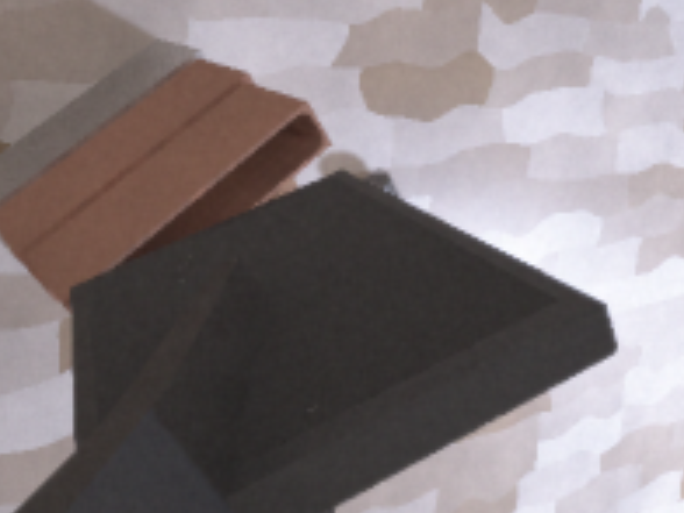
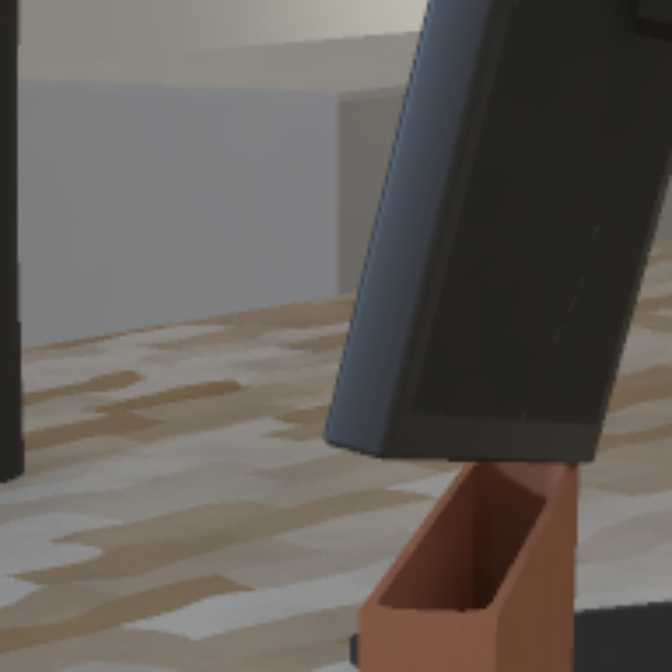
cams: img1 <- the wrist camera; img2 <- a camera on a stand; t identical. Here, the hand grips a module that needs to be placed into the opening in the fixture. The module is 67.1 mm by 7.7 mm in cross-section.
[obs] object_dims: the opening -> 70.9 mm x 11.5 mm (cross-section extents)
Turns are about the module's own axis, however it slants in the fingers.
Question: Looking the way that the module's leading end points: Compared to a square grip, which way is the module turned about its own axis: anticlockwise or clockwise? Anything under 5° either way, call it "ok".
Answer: Clockwise
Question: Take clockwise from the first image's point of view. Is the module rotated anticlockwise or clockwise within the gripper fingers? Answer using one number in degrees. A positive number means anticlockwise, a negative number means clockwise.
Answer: -14
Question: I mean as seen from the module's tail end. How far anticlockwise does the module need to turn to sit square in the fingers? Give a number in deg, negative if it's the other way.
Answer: 14
